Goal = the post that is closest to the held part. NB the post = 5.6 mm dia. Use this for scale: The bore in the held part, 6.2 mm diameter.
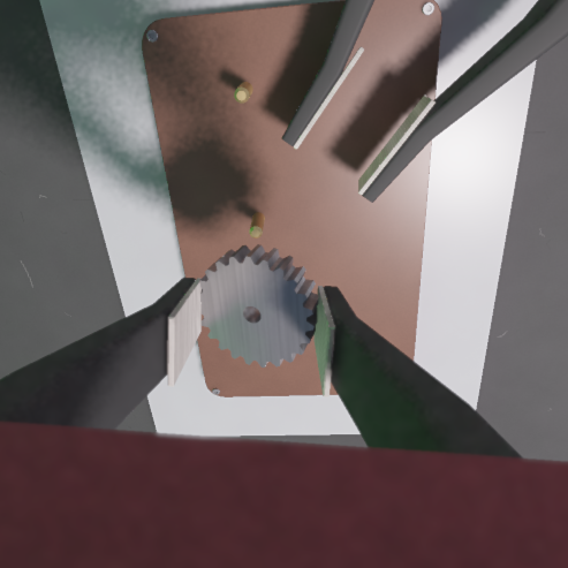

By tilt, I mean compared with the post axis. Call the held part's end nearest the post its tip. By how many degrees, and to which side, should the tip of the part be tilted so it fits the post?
16.8° to the left
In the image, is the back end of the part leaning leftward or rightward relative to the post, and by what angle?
Leftward, 16.8°
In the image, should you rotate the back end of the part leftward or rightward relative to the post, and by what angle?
Rightward, 16.8°
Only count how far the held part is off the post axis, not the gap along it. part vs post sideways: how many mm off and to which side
6.4 mm, right
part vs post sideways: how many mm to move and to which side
6.4 mm, left
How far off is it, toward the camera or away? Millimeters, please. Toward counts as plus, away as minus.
-2.0 mm
